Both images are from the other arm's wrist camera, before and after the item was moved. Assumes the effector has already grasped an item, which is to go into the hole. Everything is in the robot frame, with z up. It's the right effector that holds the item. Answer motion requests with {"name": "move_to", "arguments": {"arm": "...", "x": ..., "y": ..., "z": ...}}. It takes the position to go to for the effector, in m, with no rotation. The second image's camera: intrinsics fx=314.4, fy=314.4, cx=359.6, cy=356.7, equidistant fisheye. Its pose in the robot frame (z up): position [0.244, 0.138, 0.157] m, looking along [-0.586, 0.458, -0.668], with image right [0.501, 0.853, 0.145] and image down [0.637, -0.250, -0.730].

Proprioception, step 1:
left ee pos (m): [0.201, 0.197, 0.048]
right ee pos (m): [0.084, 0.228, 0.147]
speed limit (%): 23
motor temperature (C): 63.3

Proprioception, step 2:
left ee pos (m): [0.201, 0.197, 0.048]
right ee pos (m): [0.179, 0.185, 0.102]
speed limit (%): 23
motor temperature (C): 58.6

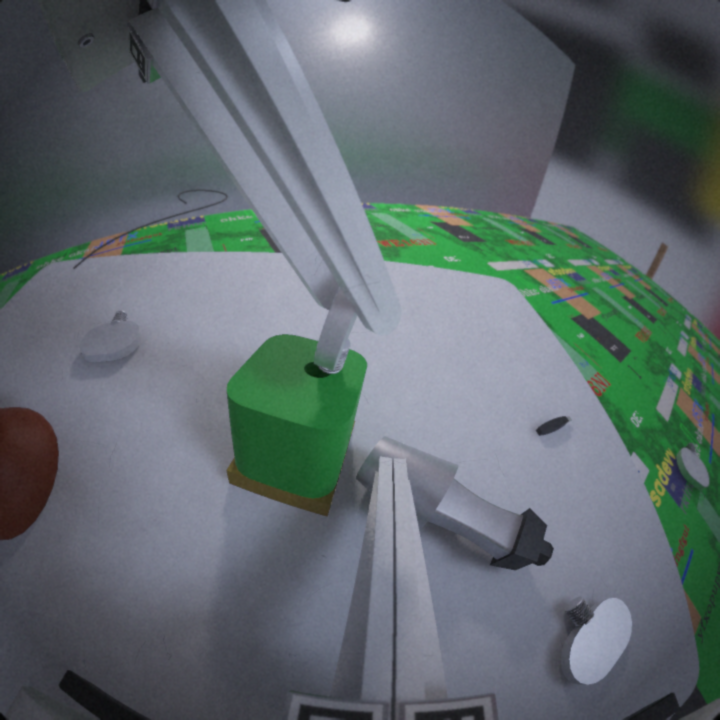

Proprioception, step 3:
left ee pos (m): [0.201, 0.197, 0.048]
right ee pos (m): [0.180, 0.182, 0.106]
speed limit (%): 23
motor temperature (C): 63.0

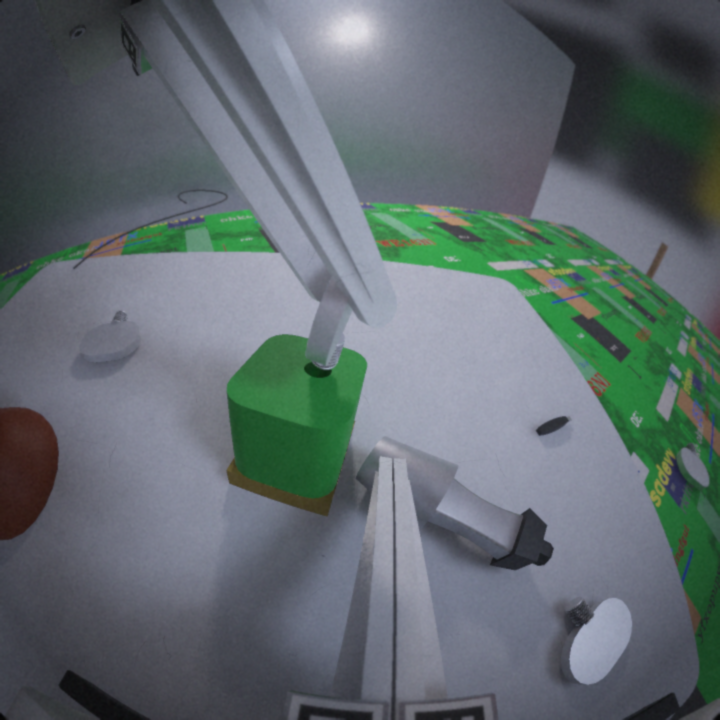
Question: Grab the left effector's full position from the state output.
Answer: [0.201, 0.197, 0.048]
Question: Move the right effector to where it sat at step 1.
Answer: {"name": "move_to", "arguments": {"arm": "right", "x": 0.084, "y": 0.228, "z": 0.147}}
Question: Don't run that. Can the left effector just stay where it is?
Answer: {"name": "move_to", "arguments": {"arm": "left", "x": 0.201, "y": 0.197, "z": 0.048}}
